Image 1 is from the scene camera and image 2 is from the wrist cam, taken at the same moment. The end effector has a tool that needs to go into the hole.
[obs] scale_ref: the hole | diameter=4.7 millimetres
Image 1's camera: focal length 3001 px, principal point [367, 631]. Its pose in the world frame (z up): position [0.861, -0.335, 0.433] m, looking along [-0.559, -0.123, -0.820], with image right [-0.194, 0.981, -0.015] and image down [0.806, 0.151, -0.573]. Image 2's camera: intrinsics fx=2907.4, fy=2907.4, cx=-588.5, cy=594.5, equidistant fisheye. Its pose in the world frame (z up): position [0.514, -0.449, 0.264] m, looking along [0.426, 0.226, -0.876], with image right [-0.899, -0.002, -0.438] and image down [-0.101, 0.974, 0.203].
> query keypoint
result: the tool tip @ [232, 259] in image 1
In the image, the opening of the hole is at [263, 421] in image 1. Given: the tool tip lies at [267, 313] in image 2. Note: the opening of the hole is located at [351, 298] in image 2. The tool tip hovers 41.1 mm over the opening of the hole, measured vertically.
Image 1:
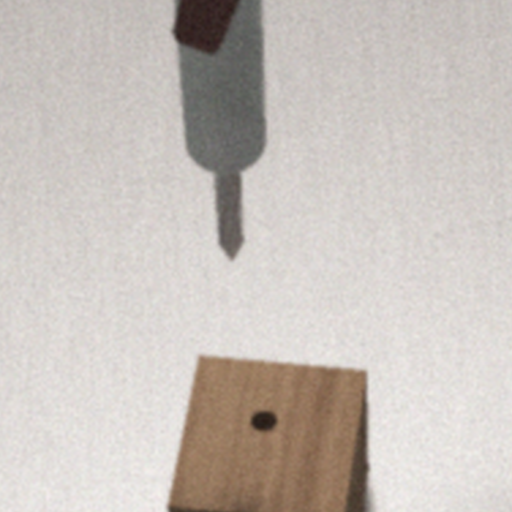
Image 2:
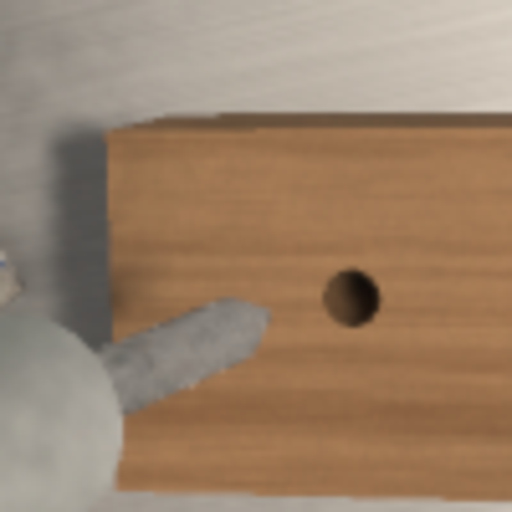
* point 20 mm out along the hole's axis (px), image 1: [258, 345]
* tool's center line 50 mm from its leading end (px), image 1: [223, 92]
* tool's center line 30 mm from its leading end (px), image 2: [77, 398]
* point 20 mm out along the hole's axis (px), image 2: [316, 327]
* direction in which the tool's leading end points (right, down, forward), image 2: [0.62, -0.25, 0.75]
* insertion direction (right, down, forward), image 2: [0.44, -0.20, 0.88]
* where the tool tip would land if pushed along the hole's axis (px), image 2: [348, 257]
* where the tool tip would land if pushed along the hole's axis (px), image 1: [244, 420]
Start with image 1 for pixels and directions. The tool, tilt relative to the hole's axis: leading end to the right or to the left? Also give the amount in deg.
left, 1 degree
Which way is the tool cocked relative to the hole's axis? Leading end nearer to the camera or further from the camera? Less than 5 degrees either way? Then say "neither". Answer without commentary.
further
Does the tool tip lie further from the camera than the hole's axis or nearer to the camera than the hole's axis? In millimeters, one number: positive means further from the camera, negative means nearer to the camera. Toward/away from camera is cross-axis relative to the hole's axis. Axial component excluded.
0
